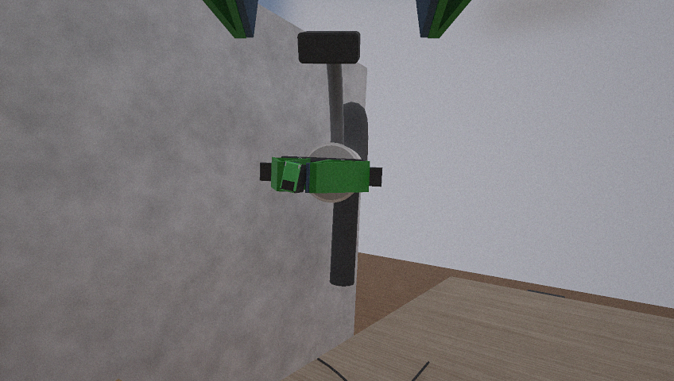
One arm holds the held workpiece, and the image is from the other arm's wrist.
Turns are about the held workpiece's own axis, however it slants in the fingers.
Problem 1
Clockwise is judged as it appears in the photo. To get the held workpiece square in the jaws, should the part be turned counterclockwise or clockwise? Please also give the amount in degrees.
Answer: Counterclockwise, 10 deg

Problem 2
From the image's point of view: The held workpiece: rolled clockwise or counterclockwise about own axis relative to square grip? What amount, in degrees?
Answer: Clockwise, 10 deg
